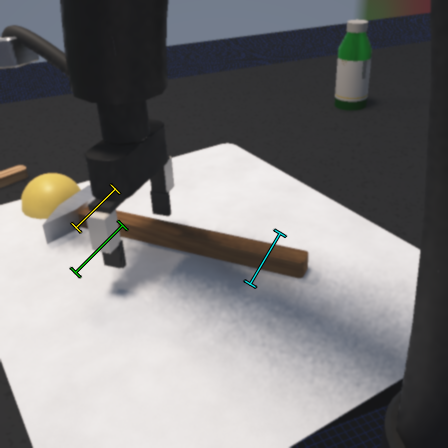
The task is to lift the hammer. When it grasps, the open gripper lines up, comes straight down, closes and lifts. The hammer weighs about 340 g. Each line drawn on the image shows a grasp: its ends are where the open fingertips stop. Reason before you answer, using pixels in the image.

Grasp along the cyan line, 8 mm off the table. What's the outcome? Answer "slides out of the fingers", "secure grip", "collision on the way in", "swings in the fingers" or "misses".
Open fingertips: (250, 284) and (280, 233)
Way in: clear.
The fingers overlap it by 9 mm from their tips.
Width at the pads: 21 mm
Once gripped, the pads press on it head-on.
Weight: about 340 g
Center of mass: (93, 214), 197 mm horizontally from the middle of where it's gripped
That's more twist than the pads can resist.
Answer: swings in the fingers
